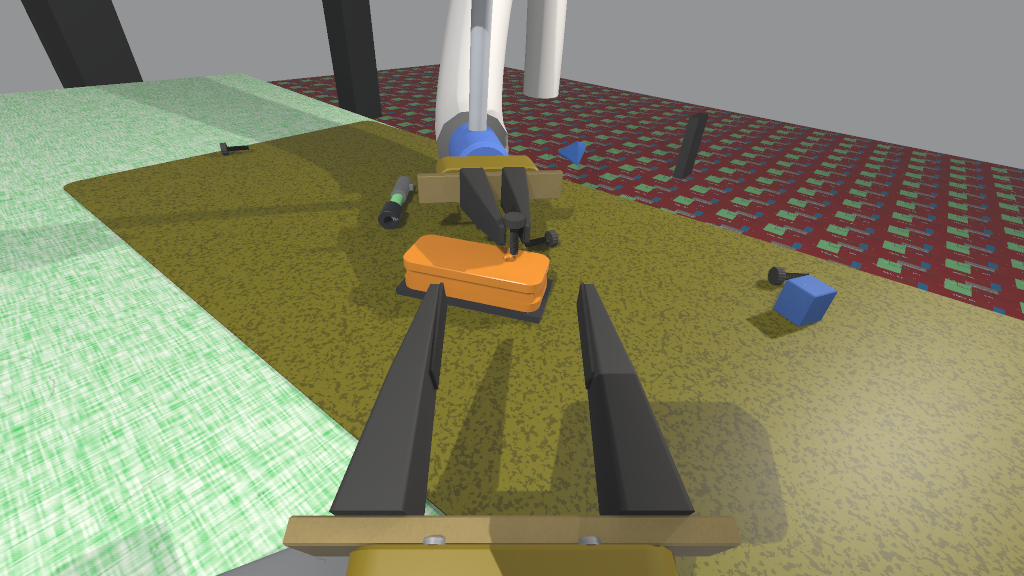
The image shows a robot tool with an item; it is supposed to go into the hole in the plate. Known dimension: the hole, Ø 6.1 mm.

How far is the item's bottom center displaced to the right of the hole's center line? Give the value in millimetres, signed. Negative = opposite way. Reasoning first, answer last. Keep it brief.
Bottom at (514, 253), hole at (509, 258)
Gap along the axis ≈ 4.0 mm
Pushed straight in, it lands at (513, 258)
Its miss has a component of 3.9 px to the right
Scale that way ≈ 1.69 px/mm
Offset = 3.9 / 1.69 = 2.3 mm
Answer: 2.3
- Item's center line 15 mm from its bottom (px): (514, 230)
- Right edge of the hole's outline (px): (514, 258)
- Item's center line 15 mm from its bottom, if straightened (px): (515, 230)
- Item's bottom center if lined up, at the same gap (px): (510, 252)
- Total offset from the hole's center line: 2.3 mm
